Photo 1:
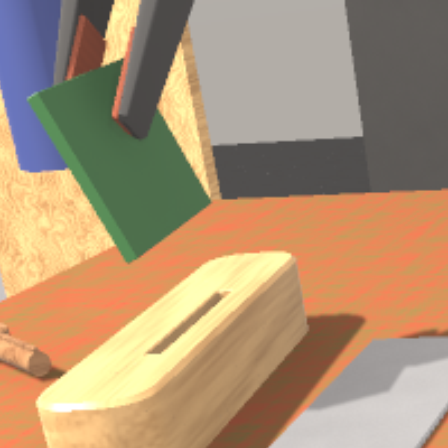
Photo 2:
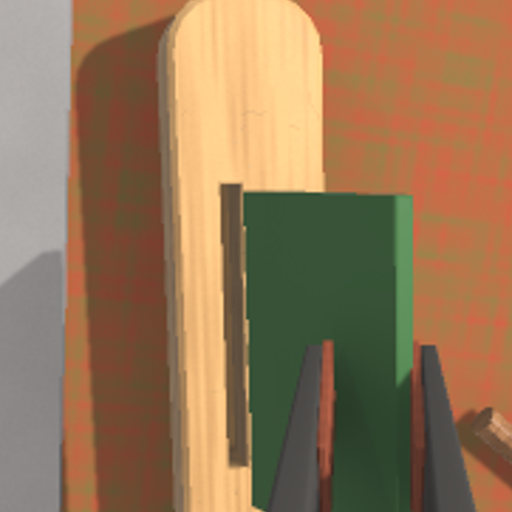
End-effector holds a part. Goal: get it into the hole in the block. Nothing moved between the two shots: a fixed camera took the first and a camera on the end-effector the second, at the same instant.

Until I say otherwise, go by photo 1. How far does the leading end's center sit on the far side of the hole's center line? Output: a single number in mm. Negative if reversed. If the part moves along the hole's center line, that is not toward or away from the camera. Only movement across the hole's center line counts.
0

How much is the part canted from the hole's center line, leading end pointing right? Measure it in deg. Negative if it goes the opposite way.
19.9

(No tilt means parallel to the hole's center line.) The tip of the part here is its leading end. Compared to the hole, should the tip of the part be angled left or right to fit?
Left.

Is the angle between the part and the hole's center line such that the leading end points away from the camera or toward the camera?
Toward

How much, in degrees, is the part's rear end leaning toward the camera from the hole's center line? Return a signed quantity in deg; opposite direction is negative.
-7.6
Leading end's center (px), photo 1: (172, 231)
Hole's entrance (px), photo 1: (191, 319)
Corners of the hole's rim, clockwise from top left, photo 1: (144, 354), (218, 290), (231, 289), (160, 353)
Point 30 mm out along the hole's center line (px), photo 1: (168, 210)
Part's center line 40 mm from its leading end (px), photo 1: (89, 91)
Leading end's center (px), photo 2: (255, 351)
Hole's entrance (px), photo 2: (234, 330)
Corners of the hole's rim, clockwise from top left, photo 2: (219, 184), (240, 184), (247, 467), (228, 469)
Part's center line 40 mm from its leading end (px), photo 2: (388, 387)
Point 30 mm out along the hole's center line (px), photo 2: (260, 358)
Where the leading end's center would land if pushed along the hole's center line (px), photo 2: (234, 329)
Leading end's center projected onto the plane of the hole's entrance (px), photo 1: (190, 319)
